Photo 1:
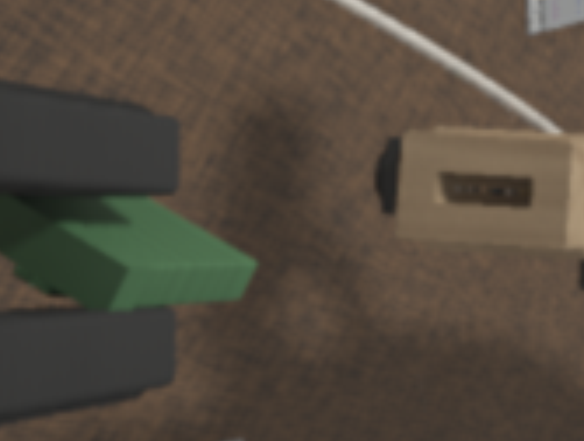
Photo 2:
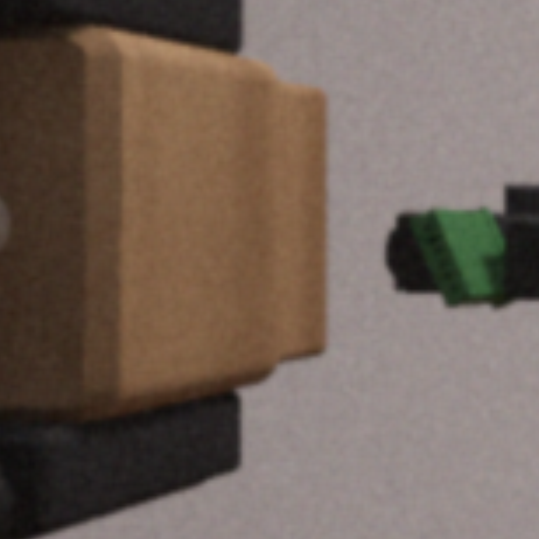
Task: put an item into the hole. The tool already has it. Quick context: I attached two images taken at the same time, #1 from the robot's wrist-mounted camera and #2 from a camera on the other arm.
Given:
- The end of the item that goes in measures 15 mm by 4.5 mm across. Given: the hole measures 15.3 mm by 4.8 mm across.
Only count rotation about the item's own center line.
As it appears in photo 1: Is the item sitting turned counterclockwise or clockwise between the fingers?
clockwise
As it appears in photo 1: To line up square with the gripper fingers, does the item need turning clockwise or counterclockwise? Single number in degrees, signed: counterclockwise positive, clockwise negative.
28
